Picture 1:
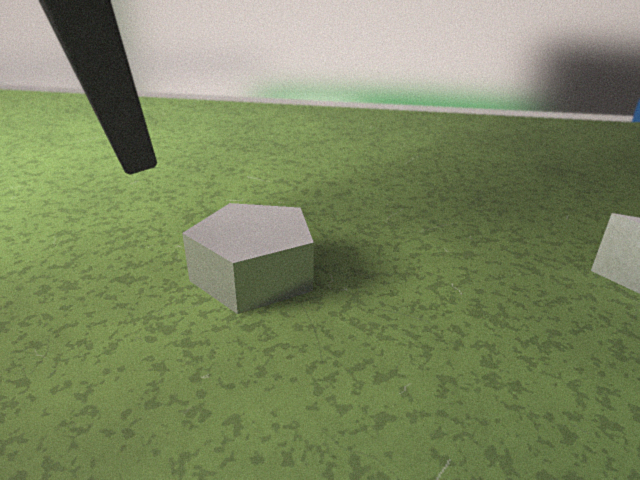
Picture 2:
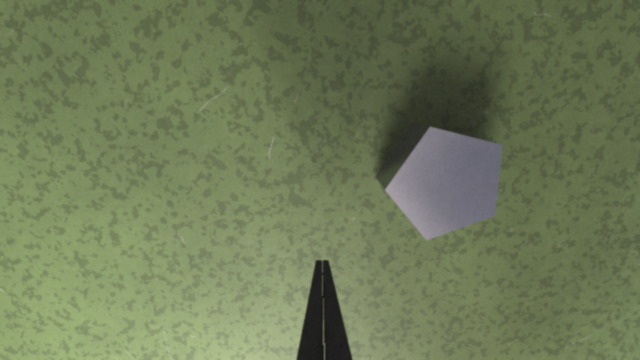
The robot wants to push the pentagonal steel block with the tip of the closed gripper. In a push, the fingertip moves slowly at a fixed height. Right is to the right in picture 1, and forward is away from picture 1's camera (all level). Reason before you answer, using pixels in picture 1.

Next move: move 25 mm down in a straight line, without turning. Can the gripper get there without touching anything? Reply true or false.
Path of the gripper's tip: [142, 169] to [150, 215]
Height above the table: 36 mm to 11 mm
Nothing is in the way.
Answer: true
